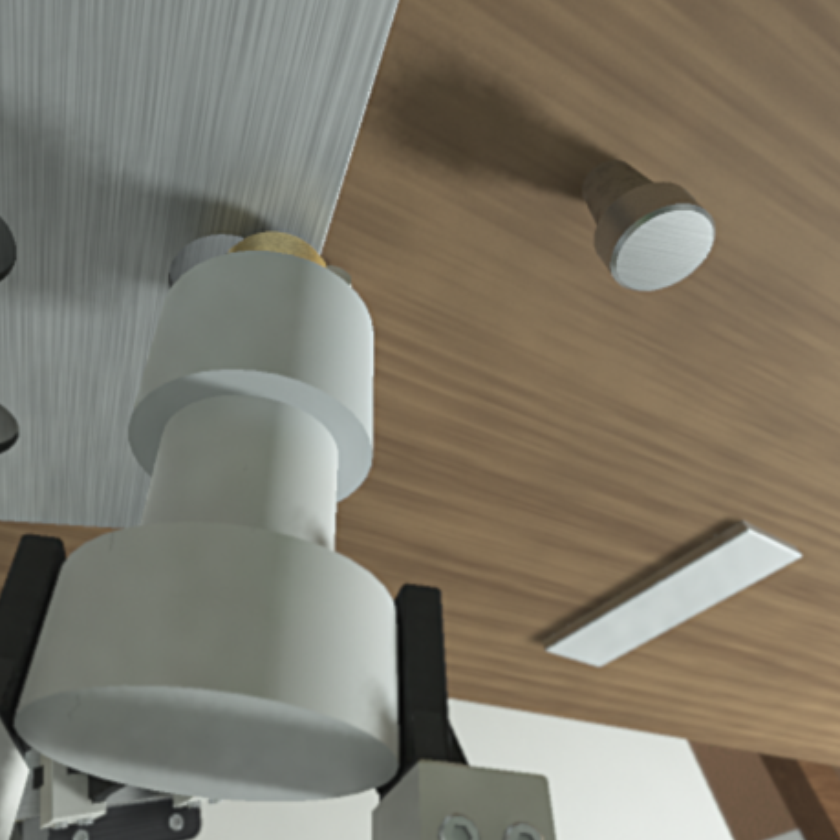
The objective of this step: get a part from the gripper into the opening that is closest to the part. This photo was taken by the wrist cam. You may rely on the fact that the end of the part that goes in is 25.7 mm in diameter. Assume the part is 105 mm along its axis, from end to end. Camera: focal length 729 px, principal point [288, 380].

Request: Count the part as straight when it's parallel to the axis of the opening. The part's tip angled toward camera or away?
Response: toward
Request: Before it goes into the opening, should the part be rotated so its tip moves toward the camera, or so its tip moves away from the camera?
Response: It should be rotated so its tip moves away from the camera.
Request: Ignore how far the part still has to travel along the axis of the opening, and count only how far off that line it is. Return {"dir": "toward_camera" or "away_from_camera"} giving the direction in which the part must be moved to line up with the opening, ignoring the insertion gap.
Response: {"dir": "away_from_camera"}
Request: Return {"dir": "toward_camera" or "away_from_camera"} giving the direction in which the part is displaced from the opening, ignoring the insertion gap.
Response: {"dir": "toward_camera"}
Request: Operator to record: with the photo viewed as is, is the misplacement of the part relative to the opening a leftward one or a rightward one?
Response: Rightward
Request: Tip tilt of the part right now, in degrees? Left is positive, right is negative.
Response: -9.6°
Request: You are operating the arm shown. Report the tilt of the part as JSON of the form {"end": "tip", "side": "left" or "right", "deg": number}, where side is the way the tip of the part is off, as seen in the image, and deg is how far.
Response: {"end": "tip", "side": "right", "deg": 9.6}
